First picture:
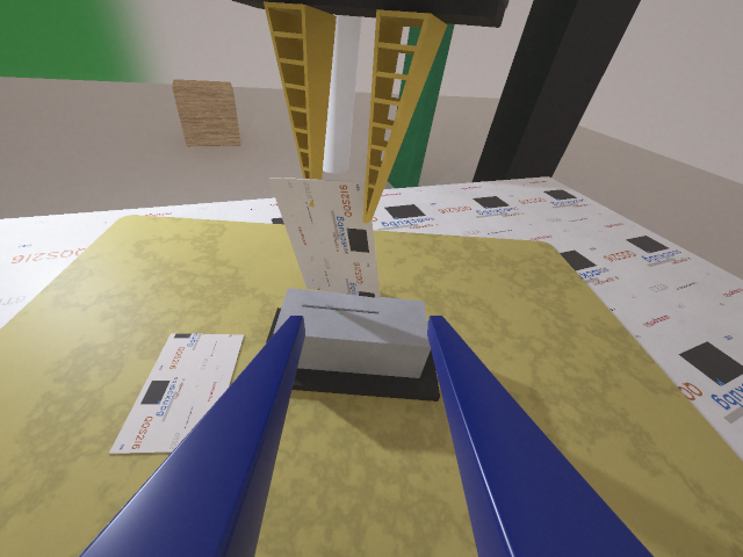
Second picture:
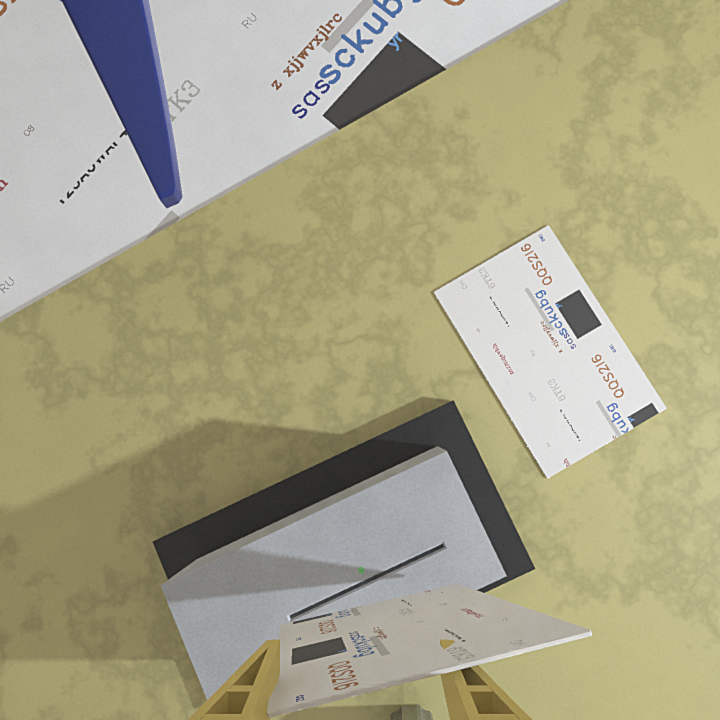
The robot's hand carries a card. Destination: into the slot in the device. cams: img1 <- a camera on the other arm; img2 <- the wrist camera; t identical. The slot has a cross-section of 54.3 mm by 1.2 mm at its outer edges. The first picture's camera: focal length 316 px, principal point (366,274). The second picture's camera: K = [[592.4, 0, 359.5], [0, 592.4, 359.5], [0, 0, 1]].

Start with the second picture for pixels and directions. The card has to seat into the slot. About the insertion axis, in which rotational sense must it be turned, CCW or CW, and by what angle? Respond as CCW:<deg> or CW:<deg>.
CCW:13.8
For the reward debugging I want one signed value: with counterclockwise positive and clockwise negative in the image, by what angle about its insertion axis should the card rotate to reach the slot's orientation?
13.8°
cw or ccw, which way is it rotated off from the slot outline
cw
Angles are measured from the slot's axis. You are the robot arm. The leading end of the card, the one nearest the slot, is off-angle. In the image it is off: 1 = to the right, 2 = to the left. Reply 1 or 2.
2
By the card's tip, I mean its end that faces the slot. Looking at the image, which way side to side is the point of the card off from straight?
Left
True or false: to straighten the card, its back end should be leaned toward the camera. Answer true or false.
false
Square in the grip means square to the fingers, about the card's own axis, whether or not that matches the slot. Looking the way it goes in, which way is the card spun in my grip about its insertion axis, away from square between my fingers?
Counterclockwise
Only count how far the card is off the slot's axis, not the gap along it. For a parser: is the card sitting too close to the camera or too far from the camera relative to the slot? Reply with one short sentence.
It is too far from the camera.
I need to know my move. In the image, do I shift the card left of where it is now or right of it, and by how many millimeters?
Left of it, 2.2 mm
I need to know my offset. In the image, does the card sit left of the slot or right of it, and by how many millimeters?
Right of it, 2.2 mm
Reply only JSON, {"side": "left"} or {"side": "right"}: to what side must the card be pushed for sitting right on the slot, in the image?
{"side": "left"}
